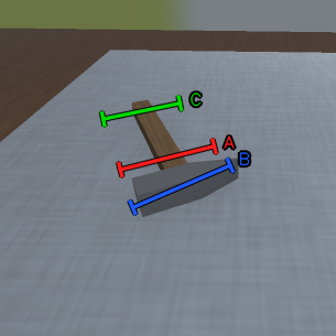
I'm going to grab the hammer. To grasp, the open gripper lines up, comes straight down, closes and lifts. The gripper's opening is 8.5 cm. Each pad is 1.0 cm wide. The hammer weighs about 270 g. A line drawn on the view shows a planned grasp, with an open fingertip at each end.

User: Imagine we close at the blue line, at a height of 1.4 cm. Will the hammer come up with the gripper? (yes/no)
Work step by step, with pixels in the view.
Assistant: Open fingertips: (132, 207) and (230, 165)
Way in: a finger hits the hammer at (233, 159).
Answer: no
